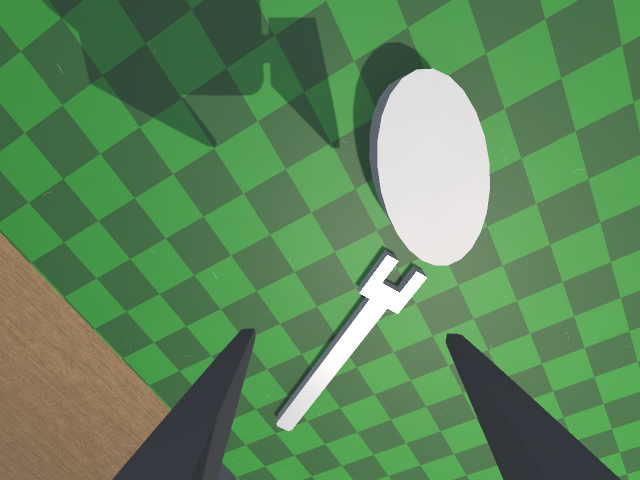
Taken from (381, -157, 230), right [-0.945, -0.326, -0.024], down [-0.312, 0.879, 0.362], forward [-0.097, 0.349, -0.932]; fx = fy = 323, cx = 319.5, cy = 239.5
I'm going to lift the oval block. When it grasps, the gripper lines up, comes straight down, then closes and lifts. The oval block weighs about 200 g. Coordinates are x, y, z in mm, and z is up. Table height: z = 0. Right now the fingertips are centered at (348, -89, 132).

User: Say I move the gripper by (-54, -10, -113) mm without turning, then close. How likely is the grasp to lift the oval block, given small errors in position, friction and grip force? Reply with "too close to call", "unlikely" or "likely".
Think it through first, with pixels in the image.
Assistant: Open fingertips: (366, 241) and (467, 243)
Their height above the table: 19 mm
Way in: clear.
The fingers overlap it by 20 mm from their tips.
They meet a corner or a slope.
That's too steep for friction to hold.
Answer: unlikely

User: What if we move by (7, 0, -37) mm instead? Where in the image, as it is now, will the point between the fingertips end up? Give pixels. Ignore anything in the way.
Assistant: (331, 281)

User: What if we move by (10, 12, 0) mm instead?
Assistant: (315, 352)

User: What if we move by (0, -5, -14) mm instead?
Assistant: (352, 302)

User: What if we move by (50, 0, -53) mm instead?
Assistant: (250, 240)

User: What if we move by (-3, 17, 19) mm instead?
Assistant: (343, 411)

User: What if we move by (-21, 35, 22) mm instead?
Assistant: (373, 469)

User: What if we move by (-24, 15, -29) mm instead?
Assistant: (382, 334)

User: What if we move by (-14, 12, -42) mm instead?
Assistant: (362, 308)
